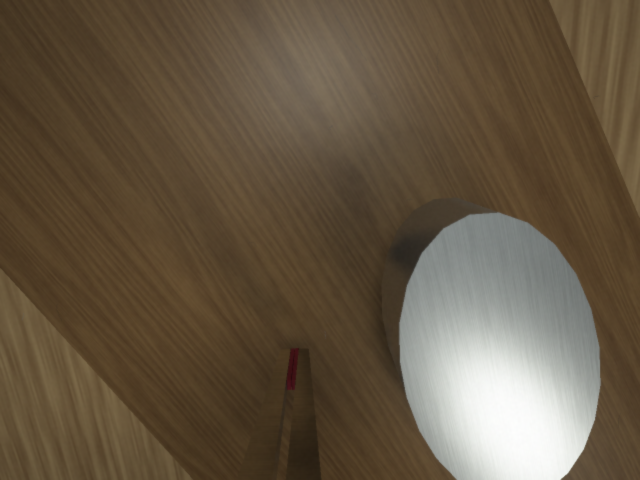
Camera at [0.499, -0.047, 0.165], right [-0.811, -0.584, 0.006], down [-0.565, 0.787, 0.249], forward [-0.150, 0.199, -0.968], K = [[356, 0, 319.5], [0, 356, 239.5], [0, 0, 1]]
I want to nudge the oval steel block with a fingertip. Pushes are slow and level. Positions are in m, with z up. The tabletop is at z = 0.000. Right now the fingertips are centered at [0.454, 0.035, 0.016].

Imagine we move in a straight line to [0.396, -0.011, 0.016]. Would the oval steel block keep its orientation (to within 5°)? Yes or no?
Yes

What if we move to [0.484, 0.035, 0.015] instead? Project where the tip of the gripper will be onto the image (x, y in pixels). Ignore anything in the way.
[241, 318]

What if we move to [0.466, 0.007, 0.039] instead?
[307, 317]

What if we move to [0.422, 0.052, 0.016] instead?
[328, 410]
